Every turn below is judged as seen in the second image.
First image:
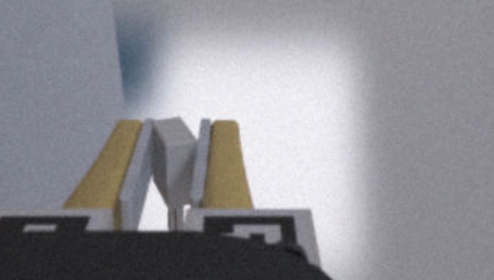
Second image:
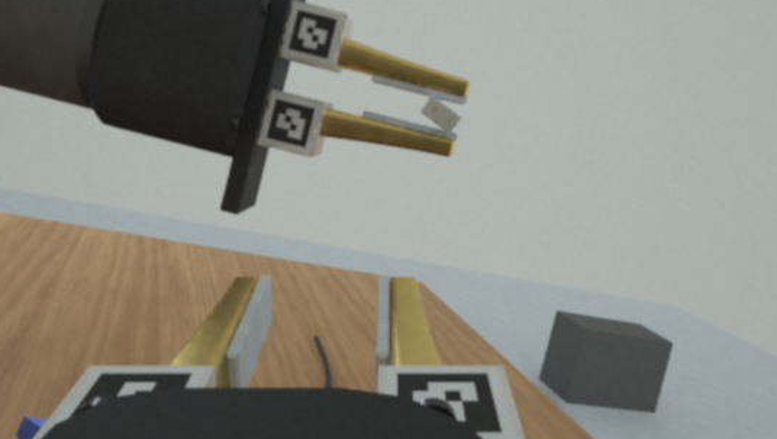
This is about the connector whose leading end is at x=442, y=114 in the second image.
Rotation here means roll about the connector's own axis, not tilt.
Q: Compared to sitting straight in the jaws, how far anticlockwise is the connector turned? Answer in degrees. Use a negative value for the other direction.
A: -22.0

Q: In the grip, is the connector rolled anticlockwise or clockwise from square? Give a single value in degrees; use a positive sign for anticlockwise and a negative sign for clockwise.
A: -22.0
